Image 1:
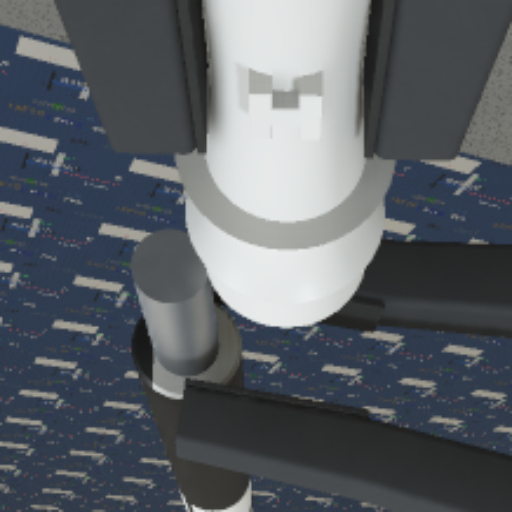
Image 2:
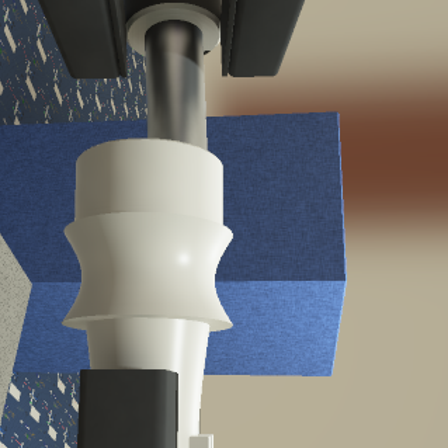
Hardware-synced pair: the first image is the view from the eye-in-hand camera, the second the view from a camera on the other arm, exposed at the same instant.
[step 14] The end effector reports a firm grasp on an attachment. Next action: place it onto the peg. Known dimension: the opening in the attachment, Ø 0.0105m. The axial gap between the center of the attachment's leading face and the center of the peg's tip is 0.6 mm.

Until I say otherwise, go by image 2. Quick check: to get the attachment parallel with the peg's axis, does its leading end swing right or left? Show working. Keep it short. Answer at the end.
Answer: Leading end at [150, 166]
20 mm back along its center line: [148, 308]
If it were straight, that would be at [154, 307]
The difference has a component of 5.8 px left
At about 7.35 px/mm, that's 5.8 / 7.35 = 0.8 mm
Its tail end leans asin(0.8 / 20) = 2° that way, so its leading end points right
So: left
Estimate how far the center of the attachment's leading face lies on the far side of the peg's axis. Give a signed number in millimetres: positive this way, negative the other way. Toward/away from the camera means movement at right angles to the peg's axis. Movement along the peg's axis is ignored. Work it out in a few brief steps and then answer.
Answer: Image 2: leading end at [150, 166], peg at [179, 195]
Image 1: leading end at [285, 251], peg at [170, 266]
Let g be the gap along the axis, d the offset away from image 2's camera, and s the offset to the right in image 2
s ≈ -4.2 mm
In image 2 it looks -4.0 mm out along the axis: 0.94 g + 0.33 d + 0.01 s = -4.0
In image 1 it looks 14.4 mm across the axis (right is positive): -0.93 d - 0.36 s = 14.4
Solving: g = 0.7 mm, d = -13.9 mm
So: -13.9
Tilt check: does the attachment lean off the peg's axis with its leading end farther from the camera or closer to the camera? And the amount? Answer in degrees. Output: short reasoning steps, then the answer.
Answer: Leading end at [150, 166]
20 mm back along its center line: [148, 308]
If it were straight, that would be at [154, 307]
The difference has a component of 0.5 px farther from the camera
At about 1.22 px/mm, that's 0.5 / 1.22 = 0.4 mm
Its tail end leans asin(0.4 / 20) = 1° that way, so its leading end points closer to the camera
So: closer, 1 deg
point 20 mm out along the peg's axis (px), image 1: [153, 183]
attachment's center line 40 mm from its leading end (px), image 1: [286, 30]
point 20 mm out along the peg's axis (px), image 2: [182, 317]
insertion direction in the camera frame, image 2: [-0.04, -0.99, 0.12]
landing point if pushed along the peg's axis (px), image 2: [150, 162]
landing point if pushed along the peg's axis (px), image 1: [285, 253]
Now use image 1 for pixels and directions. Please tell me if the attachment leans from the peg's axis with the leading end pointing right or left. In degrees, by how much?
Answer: right, 1 deg
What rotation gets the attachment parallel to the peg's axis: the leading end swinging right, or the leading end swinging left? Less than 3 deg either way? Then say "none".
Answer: none
